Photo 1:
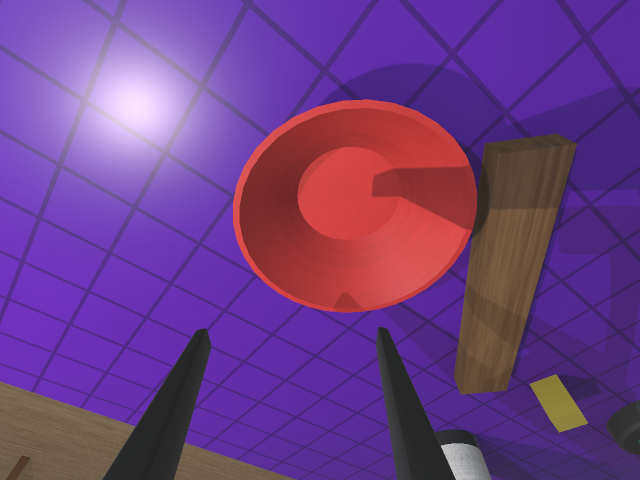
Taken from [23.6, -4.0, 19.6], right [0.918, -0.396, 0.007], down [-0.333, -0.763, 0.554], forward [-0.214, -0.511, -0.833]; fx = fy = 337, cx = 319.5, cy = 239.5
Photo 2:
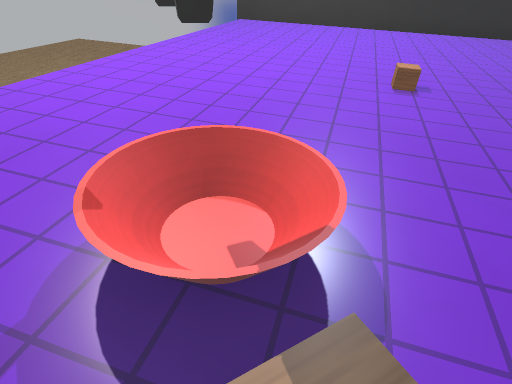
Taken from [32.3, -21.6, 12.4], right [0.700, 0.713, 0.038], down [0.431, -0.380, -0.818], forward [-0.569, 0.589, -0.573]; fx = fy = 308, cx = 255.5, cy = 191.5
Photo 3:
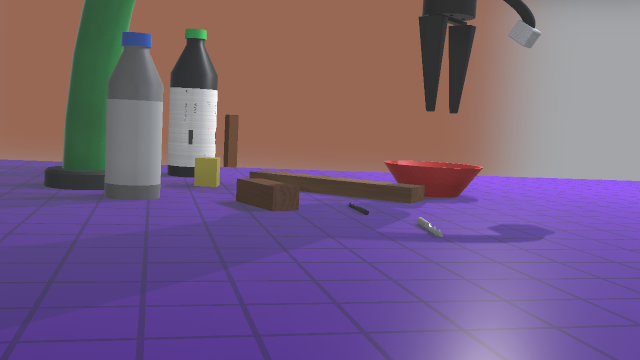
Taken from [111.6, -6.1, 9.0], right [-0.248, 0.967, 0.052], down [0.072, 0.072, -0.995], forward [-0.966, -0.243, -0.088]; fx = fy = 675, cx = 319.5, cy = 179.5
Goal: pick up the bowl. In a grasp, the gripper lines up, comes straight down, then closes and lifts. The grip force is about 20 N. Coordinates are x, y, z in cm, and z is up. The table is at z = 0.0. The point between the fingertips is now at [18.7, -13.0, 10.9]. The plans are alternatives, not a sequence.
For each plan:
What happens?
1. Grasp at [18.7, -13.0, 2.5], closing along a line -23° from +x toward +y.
A finger hits the bowl on the way in.
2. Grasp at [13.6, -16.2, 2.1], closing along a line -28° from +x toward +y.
A finger hits the bowl on the way in.
